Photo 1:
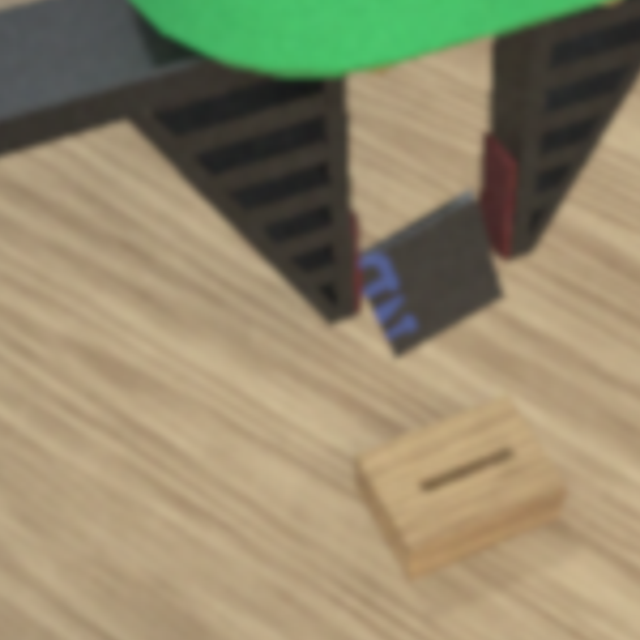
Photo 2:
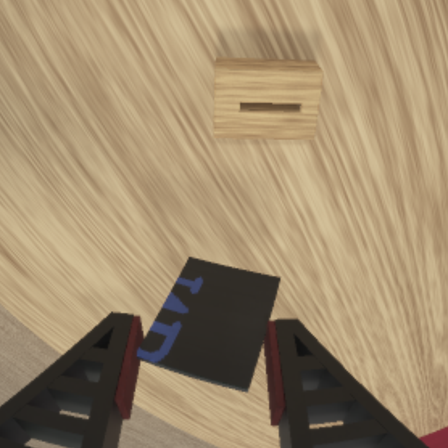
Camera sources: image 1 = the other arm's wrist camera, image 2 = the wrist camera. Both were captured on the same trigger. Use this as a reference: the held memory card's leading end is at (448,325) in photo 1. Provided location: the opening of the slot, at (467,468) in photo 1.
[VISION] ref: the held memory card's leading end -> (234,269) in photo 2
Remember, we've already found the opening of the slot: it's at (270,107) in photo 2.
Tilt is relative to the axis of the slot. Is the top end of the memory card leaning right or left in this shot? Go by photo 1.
Left.
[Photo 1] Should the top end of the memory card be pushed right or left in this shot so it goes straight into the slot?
Right.
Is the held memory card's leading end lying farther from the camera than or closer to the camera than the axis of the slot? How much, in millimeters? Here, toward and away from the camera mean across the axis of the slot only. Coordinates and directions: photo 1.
closer, 18.5 mm
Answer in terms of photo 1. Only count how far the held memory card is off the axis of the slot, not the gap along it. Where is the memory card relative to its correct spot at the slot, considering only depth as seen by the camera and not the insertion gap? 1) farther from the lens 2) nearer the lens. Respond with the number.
2
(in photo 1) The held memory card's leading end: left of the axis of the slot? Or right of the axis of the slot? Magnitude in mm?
left, 7.4 mm
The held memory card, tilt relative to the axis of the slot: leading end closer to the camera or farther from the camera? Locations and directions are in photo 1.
farther
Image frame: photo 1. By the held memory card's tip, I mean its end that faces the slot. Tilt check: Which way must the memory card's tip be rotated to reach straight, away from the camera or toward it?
The tip must be rotated 10° toward the camera.
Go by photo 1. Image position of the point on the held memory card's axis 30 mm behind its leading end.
(413,234)
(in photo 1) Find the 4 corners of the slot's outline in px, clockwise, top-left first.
(418,481), (508,445), (514,455), (424,492)
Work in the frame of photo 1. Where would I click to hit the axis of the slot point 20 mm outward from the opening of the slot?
(473,422)
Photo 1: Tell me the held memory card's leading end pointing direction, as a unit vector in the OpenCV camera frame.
[0.21, 0.38, 0.90]
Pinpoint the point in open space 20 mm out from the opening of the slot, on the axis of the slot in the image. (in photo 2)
(276,130)
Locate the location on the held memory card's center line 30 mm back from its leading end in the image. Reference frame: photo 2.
(193,367)
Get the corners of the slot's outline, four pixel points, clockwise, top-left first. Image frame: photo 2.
(240,102), (301,104), (300,112), (239,110)
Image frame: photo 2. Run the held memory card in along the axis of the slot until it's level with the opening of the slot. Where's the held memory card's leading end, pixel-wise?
(230,131)
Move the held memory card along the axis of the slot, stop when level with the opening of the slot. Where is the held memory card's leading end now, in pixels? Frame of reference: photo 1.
(429,528)
